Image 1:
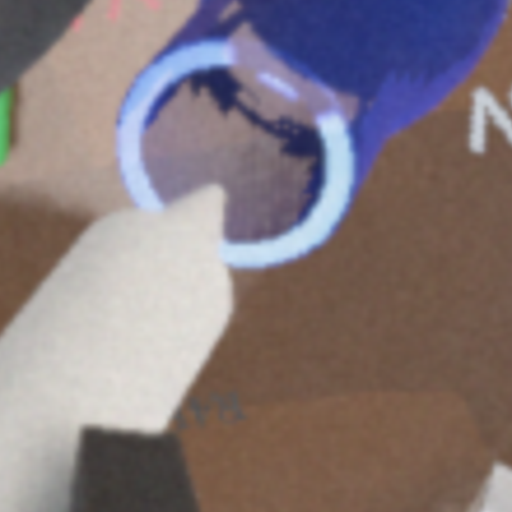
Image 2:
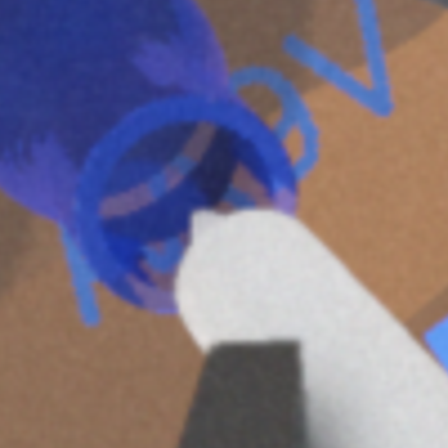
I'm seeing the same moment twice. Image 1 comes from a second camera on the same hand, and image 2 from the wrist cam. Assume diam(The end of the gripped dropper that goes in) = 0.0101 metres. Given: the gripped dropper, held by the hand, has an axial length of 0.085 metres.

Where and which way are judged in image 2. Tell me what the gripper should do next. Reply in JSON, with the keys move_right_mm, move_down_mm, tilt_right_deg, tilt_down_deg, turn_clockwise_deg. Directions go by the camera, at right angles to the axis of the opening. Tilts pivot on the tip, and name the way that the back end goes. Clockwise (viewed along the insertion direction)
{"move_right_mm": 0.3, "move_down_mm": 0.7, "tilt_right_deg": 0, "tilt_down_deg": 0, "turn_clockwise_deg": 0}
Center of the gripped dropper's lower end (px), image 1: (213, 194)
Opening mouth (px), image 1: (233, 156)
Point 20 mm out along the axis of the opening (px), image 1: (168, 248)
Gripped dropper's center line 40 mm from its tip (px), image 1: (58, 416)
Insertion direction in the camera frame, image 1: [0.31, -0.32, 0.90]
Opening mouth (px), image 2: (188, 207)
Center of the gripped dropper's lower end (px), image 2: (201, 221)
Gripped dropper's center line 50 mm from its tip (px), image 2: (364, 420)
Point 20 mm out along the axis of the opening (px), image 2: (239, 270)
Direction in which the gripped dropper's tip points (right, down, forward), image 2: [-0.35, -0.25, 0.90]
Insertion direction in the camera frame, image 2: [-0.34, -0.25, 0.91]
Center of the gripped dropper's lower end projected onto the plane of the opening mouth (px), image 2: (185, 200)
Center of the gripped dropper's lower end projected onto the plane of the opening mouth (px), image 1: (235, 163)

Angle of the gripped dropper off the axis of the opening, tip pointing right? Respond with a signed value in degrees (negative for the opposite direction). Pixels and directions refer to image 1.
0
